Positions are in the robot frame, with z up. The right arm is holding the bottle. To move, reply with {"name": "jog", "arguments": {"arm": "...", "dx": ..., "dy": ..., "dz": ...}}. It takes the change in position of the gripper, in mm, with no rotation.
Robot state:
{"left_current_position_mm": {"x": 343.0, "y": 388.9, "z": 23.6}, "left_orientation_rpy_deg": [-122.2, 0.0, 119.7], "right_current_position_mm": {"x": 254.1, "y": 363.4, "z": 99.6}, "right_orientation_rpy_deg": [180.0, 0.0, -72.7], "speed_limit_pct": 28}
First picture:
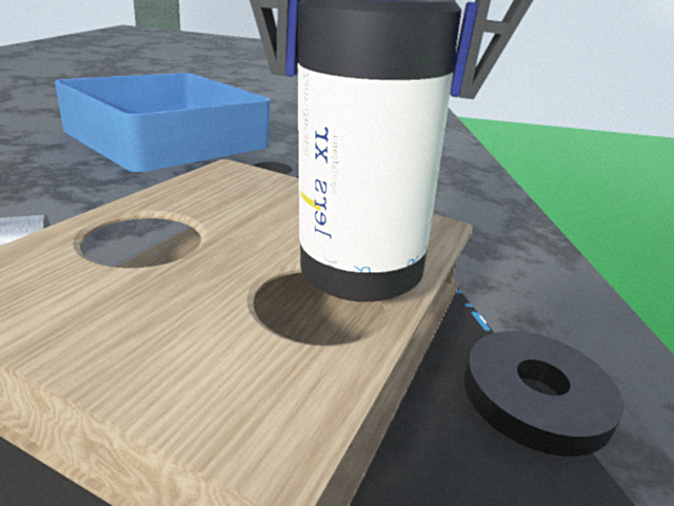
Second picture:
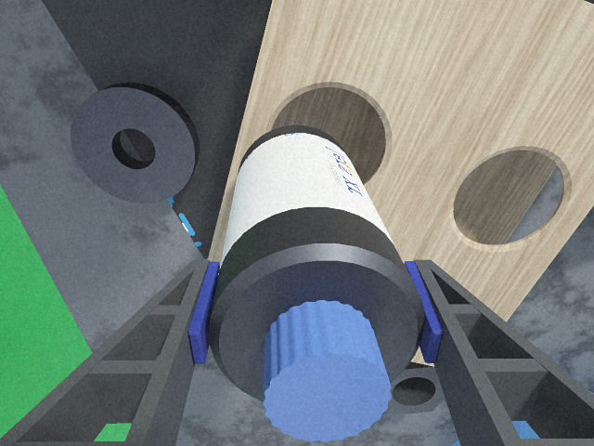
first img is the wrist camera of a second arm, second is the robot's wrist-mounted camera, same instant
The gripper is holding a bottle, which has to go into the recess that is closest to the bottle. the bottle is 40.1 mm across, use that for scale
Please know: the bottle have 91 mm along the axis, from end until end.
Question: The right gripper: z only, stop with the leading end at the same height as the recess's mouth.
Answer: {"name": "jog", "arguments": {"arm": "right", "dx": 0.0, "dy": 0.0, "dz": -8.4}}
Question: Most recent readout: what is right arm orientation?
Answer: [180.0, 0.0, -72.7]
